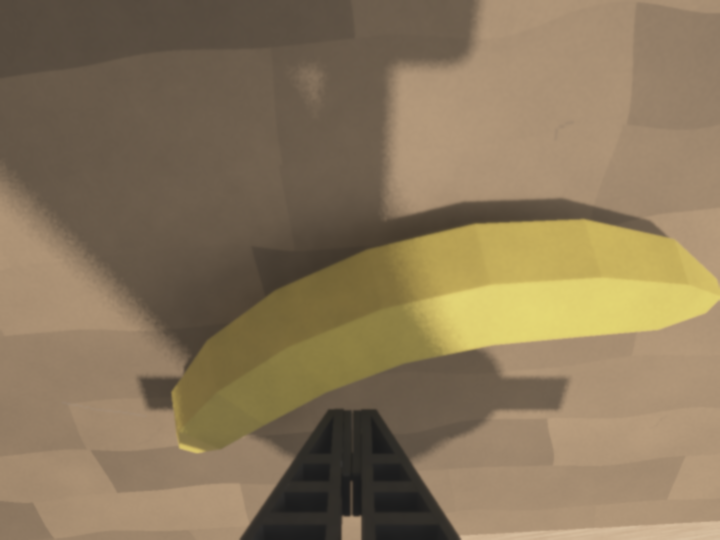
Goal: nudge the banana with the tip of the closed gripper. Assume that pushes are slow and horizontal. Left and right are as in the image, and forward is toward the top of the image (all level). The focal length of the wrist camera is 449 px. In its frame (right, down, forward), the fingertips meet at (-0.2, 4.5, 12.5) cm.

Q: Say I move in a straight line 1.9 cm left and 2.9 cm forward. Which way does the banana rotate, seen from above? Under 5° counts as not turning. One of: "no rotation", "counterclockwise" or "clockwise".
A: clockwise
